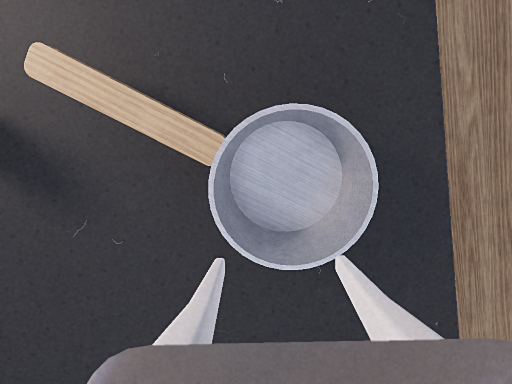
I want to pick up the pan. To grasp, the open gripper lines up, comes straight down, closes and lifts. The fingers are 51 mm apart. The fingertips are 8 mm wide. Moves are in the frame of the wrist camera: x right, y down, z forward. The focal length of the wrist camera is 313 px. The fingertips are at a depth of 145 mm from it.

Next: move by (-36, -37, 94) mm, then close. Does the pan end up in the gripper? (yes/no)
yes

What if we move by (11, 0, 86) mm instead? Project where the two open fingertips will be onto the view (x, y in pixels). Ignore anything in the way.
(251, 237) and (320, 236)

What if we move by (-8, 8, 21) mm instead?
(213, 270) and (310, 268)
